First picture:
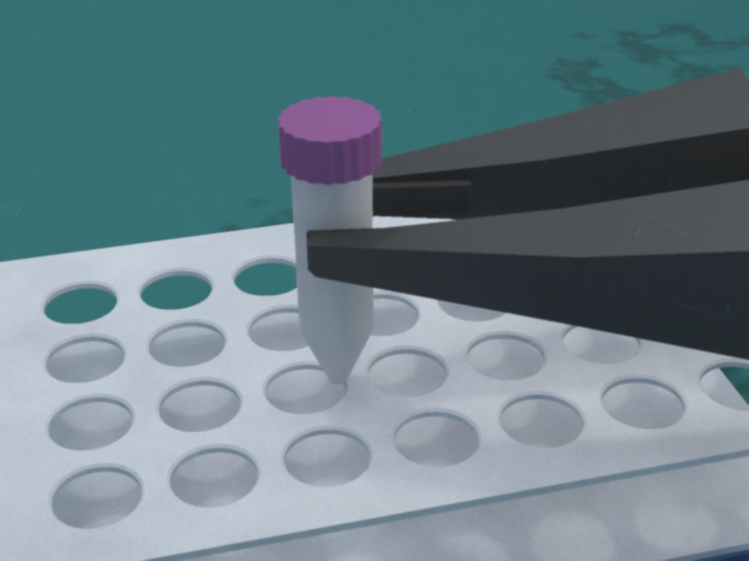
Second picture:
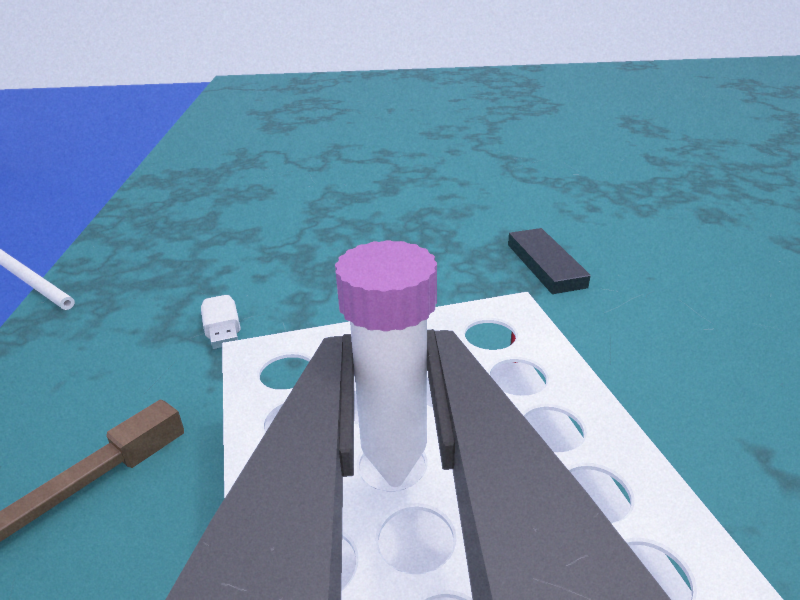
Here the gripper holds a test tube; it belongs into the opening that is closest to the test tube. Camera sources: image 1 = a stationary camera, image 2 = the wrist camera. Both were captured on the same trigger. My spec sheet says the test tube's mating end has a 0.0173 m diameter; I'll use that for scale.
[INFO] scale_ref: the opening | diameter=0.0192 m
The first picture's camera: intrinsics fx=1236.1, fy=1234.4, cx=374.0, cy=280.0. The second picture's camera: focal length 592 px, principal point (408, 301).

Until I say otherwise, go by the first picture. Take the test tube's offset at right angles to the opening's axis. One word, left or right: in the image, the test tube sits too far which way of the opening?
right
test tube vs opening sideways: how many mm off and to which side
8.0 mm, right
